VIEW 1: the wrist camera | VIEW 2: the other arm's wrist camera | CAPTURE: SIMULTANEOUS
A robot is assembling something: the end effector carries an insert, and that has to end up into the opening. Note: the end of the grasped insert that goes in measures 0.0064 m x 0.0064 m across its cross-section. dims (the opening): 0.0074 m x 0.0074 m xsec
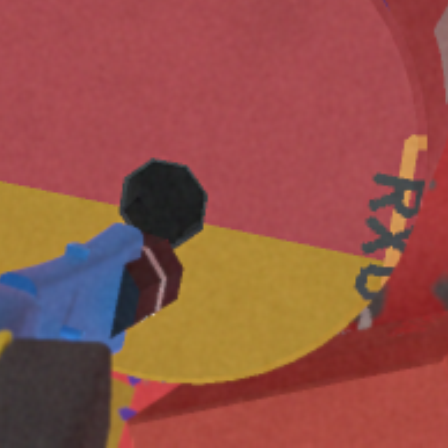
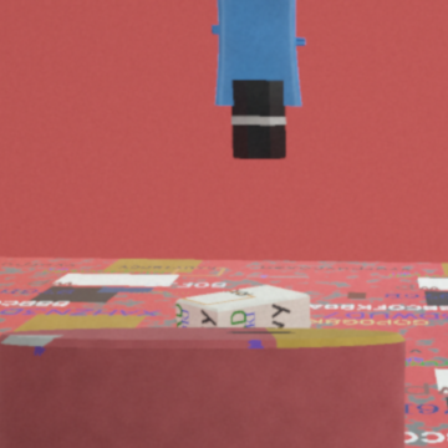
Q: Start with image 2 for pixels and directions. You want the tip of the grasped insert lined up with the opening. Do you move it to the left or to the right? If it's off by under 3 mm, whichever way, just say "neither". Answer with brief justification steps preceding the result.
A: Tip at (259, 158), opening at (261, 332)
Gap along the axis ≈ 21.1 mm
Pushed straight in, it lands at (258, 331)
Its miss has a component of 2.3 px to the left
Scale that way ≈ 8.42 px/mm
Offset = 2.3 / 8.42 = 0.3 mm
So: neither

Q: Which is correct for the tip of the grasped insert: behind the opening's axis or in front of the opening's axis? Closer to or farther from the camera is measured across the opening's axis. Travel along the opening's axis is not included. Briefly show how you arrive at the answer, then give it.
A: Image 2: tip at (259, 158), opening at (261, 332)
Image 1: tip at (146, 271), opening at (163, 203)
Let g be the gap along the axis, d the offset away from image 2's camera, and s the offset to the right in image 2
s ≈ -0.3 mm
In image 2 it looks 21.2 mm out along the axis: 1.0 g + 0.03 d = 21.2
In image 1 it looks 2.8 mm across the axis (right is positive): 0.85 d + 0.53 s = 2.8
Solving: g = 21.1 mm, d = 3.5 mm
So: behind

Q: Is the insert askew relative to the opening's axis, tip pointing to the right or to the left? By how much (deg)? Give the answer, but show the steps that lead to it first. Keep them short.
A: Tip at (259, 158)
10 mm back along its center line: (258, 74)
If it were straight, that would be at (260, 76)
The difference has a component of 2.1 px to the left
At about 8.38 px/mm, that's 2.1 / 8.38 = 0.3 mm
Its rear end leans asin(0.3 / 10) = 2° that way, so its tip points to the right
So: 2 degrees right

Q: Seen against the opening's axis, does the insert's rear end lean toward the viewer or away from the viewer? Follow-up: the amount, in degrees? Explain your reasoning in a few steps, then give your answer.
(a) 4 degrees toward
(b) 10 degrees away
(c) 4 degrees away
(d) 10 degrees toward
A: If it were straight, the insert would be seen about 97° from end-on
It's seen about 87° from end-on
Its rear end leans 97 - 87 = 10° toward the viewer, so its tip points away from the viewer
So: d
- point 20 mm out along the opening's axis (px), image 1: (109, 262)
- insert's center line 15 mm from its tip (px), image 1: (68, 313)
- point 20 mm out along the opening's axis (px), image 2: (261, 163)
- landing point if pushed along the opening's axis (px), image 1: (199, 209)
